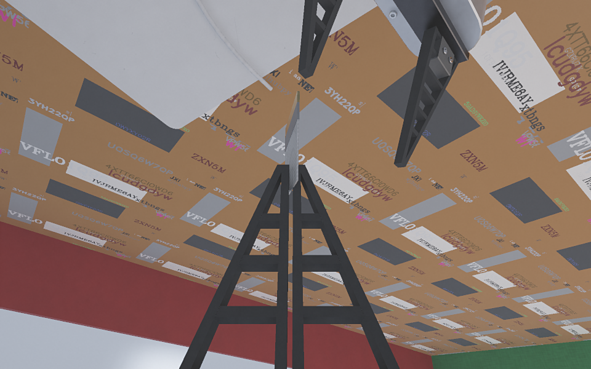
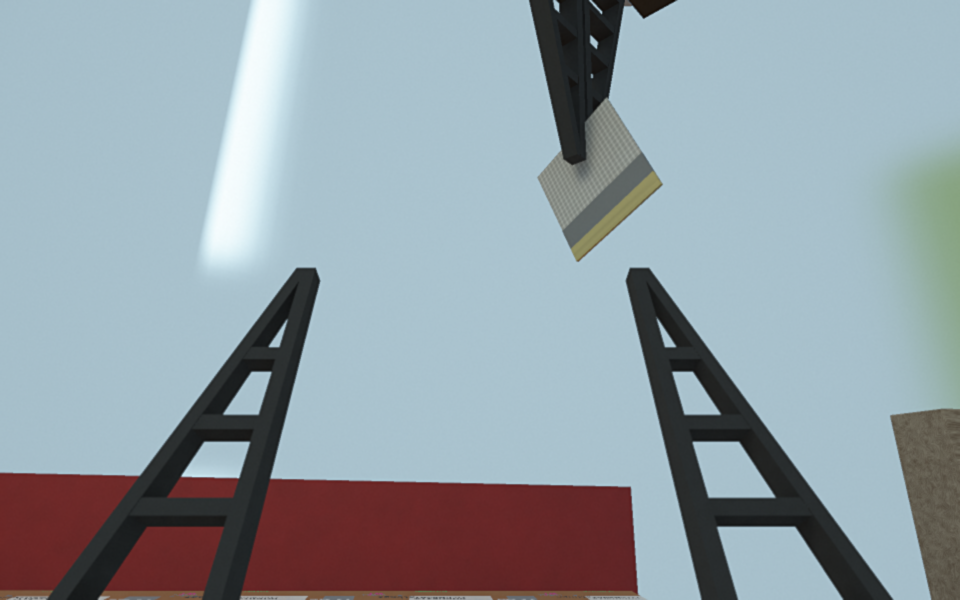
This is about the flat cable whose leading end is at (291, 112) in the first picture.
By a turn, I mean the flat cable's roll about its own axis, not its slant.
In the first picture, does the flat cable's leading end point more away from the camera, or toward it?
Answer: away
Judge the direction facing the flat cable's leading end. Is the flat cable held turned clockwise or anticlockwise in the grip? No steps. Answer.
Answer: anticlockwise
